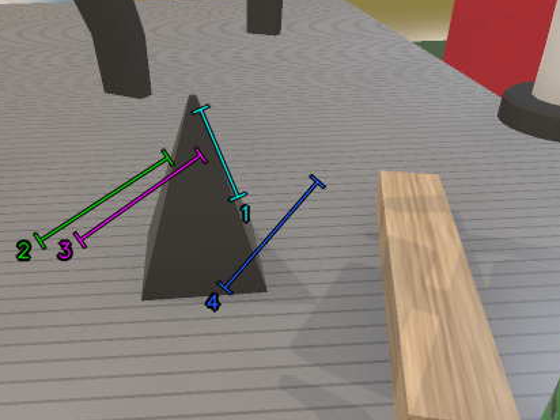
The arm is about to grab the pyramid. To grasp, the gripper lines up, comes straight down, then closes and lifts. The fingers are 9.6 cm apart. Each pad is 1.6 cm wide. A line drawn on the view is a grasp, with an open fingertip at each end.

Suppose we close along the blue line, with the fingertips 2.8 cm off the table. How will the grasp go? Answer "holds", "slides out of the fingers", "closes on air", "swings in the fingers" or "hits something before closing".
closes on air
